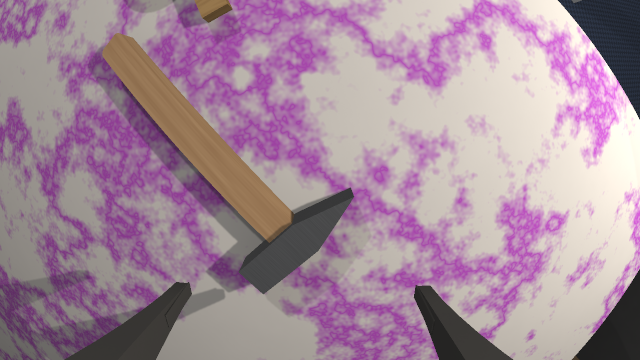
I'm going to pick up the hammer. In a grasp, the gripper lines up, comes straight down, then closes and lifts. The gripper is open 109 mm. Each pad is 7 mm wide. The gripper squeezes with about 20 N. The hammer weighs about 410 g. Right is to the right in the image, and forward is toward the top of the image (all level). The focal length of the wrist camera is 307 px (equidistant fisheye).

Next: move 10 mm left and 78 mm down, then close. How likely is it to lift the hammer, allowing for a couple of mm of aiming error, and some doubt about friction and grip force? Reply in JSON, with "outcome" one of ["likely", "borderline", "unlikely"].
{"outcome": "borderline"}

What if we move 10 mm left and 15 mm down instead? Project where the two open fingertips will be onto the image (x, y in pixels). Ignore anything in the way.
(184, 272) and (388, 277)

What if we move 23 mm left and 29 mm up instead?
(123, 315) and (376, 334)

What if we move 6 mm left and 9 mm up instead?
(173, 295) and (406, 302)

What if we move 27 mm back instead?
(200, 329) and (406, 333)
